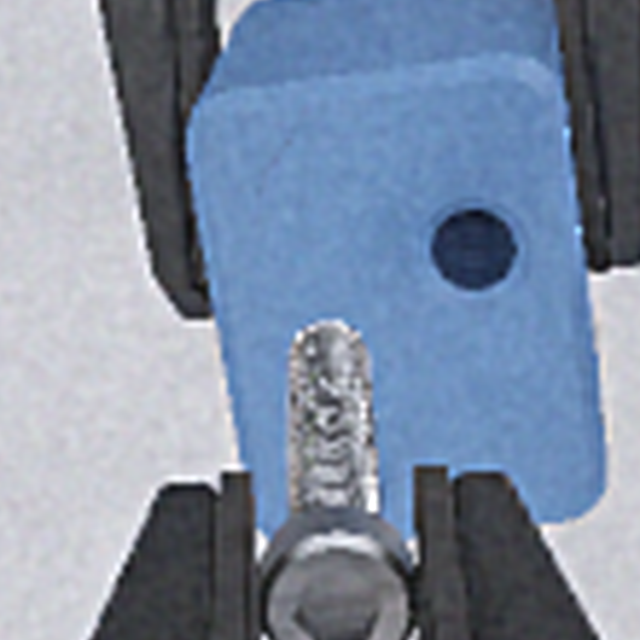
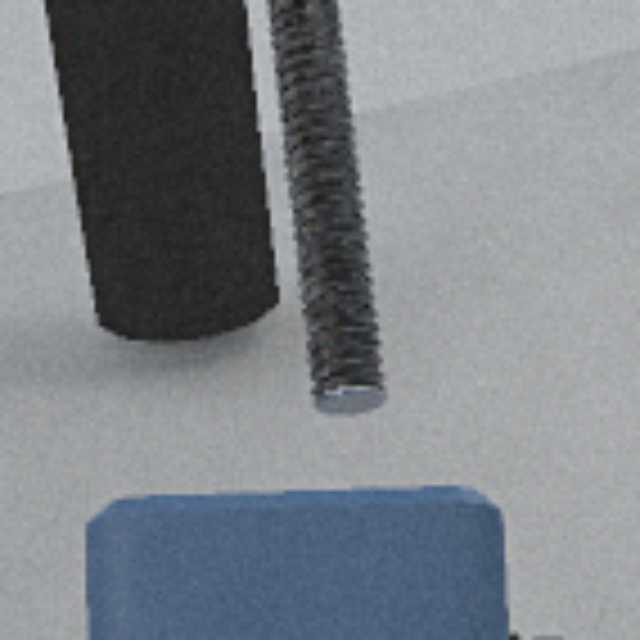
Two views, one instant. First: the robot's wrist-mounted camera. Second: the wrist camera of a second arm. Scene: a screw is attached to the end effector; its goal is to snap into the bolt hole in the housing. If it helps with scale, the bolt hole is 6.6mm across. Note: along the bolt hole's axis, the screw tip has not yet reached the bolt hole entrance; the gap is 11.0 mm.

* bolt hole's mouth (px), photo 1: (473, 255)
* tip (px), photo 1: (328, 357)
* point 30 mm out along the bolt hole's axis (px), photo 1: (467, 392)
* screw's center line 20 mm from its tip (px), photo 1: (332, 460)
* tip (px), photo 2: (350, 404)
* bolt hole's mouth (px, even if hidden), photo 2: (210, 539)
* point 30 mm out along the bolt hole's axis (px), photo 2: (201, 161)
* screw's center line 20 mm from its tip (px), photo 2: (322, 162)
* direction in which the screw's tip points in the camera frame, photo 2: [0.11, 0.97, -0.20]
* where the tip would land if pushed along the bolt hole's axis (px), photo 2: (356, 544)
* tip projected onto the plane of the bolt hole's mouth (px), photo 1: (337, 309)

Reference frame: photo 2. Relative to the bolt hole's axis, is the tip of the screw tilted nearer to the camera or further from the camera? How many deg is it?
1° nearer

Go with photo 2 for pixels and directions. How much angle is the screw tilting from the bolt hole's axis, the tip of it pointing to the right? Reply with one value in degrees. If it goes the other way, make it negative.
4

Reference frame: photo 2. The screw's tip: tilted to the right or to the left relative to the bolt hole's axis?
right

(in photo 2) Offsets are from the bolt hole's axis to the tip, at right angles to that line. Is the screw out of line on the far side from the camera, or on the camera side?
On the far side from the camera, 3 mm.

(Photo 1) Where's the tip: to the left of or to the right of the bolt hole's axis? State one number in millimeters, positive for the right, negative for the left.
-10
